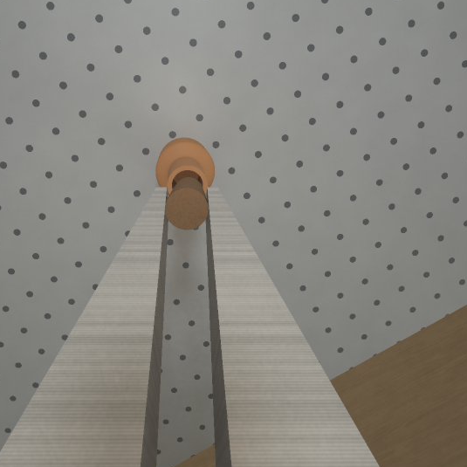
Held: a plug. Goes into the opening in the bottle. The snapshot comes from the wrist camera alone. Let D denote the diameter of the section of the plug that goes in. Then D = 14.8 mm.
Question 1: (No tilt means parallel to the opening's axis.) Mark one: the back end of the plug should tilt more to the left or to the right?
right
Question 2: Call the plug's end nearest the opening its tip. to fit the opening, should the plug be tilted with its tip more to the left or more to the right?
left
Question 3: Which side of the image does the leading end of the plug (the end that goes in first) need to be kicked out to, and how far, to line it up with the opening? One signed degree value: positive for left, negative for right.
4°
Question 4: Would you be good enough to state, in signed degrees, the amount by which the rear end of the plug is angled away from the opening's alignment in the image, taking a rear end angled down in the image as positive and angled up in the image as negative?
-2°
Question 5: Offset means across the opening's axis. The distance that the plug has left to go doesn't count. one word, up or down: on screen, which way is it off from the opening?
up
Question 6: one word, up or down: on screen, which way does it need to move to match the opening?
down
